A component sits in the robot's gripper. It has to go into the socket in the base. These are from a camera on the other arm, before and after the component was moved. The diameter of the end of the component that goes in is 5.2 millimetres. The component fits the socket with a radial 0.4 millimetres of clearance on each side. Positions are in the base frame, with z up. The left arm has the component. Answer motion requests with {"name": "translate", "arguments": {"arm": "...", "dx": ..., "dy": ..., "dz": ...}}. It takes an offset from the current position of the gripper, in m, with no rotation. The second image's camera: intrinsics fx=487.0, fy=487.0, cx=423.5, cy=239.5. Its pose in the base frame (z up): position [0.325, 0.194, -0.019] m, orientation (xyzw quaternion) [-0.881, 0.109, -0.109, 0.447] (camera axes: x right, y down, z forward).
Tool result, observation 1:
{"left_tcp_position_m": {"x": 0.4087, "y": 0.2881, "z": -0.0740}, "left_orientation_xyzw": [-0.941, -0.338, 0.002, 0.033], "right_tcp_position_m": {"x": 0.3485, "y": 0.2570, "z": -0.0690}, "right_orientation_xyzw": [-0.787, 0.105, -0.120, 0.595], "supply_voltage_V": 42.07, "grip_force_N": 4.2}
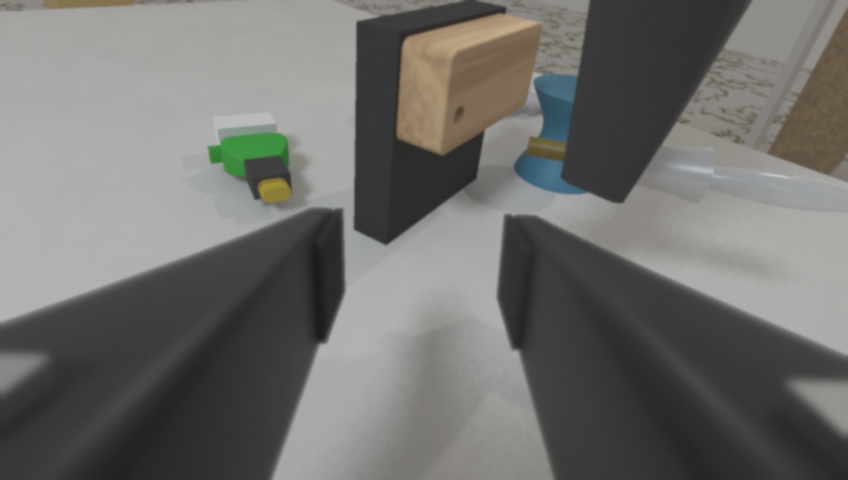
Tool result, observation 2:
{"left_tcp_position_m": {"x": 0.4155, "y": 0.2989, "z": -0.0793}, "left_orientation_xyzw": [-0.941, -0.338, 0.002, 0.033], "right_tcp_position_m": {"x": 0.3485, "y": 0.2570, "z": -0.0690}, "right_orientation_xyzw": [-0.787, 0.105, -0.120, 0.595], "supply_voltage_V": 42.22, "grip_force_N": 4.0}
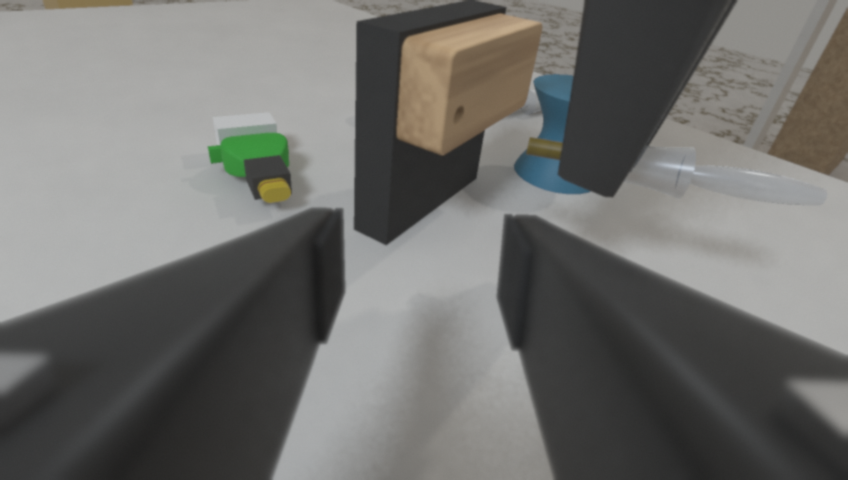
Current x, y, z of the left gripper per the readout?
{"x": 0.4155, "y": 0.2989, "z": -0.0793}
